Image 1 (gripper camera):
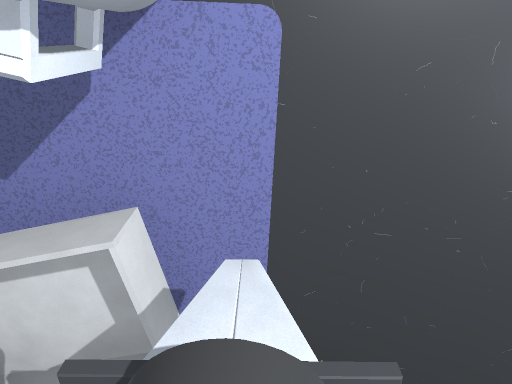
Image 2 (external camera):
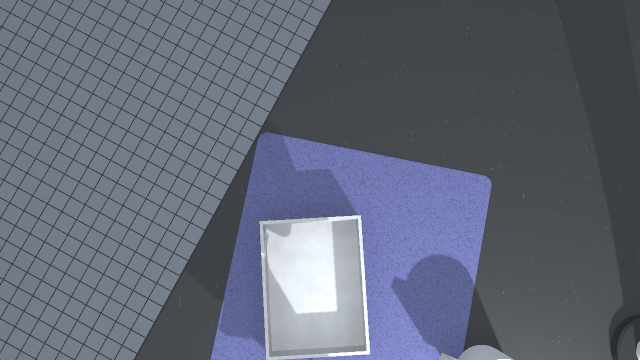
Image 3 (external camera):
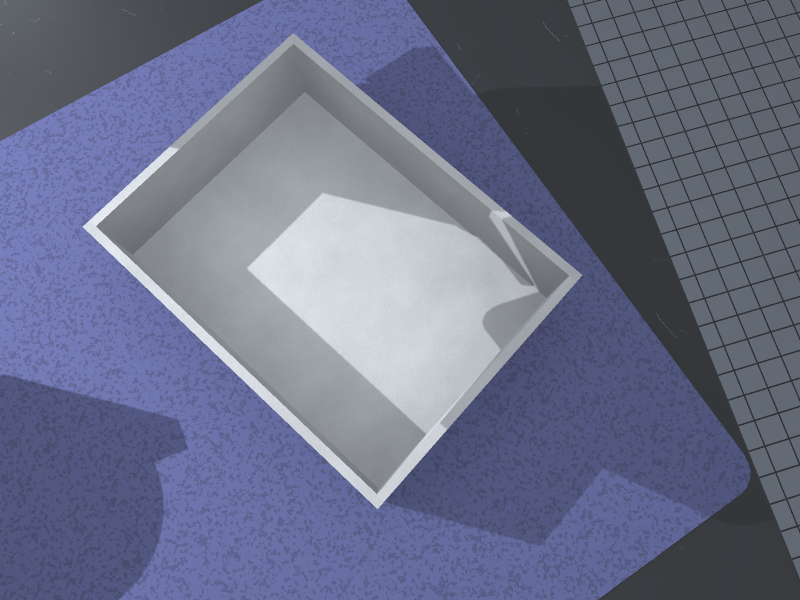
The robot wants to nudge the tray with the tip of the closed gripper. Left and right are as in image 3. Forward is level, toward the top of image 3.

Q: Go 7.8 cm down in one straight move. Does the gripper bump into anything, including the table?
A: Yes
